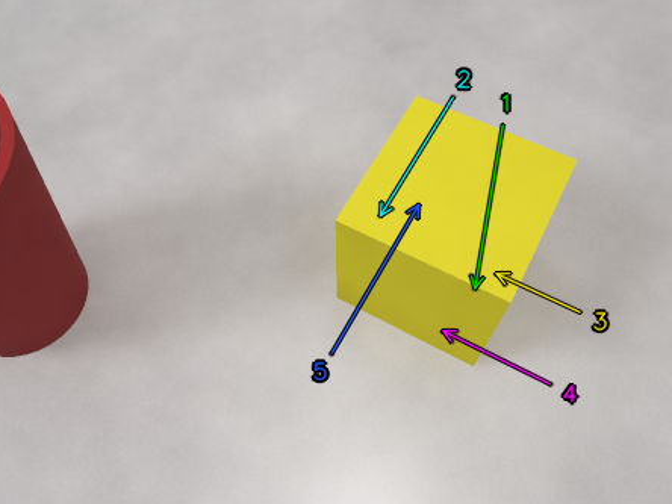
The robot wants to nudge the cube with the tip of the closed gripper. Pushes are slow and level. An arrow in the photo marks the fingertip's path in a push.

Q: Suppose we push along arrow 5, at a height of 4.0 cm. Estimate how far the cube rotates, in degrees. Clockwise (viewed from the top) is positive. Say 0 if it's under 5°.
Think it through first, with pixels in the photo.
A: The push goes from (331, 353) to (418, 205).
In the photo, it goes mostly up.
The center of mass is at (445, 235). Projected to the push's height, it's at (452, 214).
The push's line passes left of the center of mass.
Pushing up, left of the center of mass, turns it clockwise.
Answer: 28
